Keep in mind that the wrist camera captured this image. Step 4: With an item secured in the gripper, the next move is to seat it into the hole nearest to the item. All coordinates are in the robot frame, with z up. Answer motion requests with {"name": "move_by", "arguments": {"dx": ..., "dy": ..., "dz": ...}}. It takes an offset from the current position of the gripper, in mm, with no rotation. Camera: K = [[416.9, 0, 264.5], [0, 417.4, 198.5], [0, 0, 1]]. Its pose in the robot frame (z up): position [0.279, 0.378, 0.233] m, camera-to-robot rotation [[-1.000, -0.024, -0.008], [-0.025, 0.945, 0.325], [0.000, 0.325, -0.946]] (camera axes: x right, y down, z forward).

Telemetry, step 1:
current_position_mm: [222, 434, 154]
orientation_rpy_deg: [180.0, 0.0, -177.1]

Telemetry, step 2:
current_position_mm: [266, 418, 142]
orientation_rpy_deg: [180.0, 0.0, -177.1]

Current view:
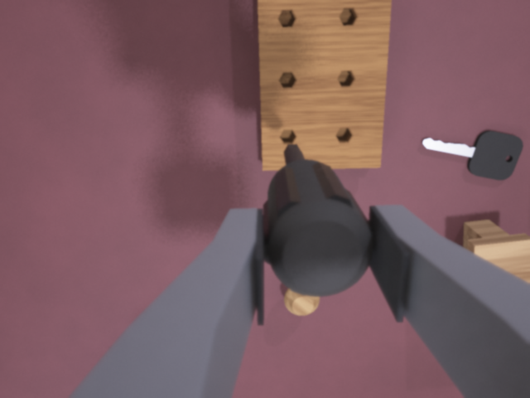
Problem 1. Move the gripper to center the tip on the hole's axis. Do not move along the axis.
{"name": "move_by", "arguments": {"dx": 0, "dy": 0, "dz": 0}}
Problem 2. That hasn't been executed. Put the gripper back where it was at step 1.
{"name": "move_by", "arguments": {"dx": -44, "dy": 16, "dz": 12}}
